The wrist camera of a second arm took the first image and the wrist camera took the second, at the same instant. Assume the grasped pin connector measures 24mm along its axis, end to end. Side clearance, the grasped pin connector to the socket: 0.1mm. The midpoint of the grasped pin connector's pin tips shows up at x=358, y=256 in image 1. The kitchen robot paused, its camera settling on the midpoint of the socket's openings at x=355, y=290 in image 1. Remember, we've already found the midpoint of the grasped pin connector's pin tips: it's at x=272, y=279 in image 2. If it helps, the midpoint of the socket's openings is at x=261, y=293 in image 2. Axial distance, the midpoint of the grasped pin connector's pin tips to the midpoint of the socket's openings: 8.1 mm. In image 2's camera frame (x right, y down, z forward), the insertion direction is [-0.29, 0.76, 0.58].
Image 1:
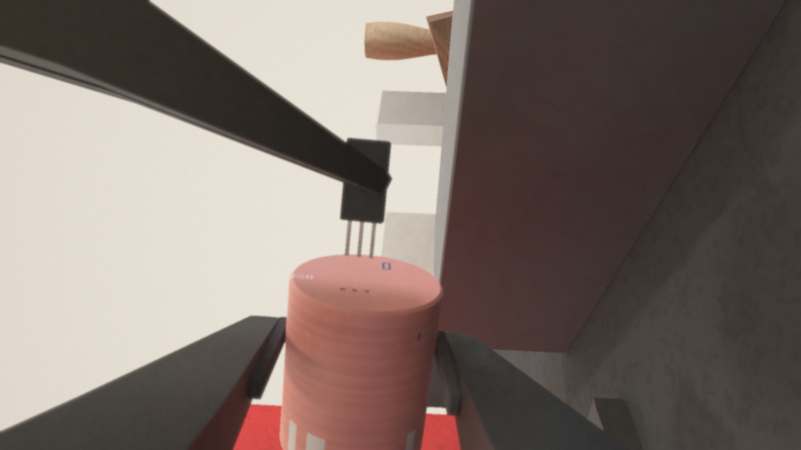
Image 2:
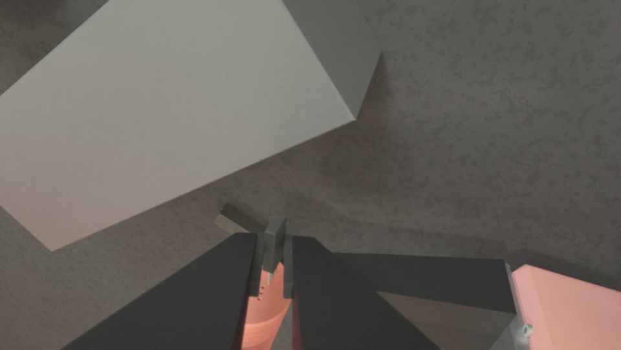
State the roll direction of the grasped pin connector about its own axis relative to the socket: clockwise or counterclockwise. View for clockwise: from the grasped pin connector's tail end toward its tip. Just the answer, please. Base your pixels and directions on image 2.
Clockwise
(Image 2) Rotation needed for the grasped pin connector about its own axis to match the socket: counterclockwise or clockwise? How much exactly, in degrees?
9 degrees counterclockwise
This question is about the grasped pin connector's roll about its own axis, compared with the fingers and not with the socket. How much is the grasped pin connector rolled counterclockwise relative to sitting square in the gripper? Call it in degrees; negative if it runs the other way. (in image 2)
-20
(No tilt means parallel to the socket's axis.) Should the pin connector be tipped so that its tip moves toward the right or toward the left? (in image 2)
Its tip should move toward the left.
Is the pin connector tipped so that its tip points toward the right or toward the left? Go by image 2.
Its tip points toward the right.
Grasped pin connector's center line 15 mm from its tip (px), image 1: x=365, y=183
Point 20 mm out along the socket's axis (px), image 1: x=363, y=198
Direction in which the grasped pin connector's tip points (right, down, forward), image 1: [-0.09, 0.99, 0.08]
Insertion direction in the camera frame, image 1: [-0.11, 0.95, 0.28]
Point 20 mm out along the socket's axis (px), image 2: x=276, y=253
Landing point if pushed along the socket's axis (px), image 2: x=266, y=294
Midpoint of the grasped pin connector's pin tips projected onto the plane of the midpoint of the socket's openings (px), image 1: x=355, y=293
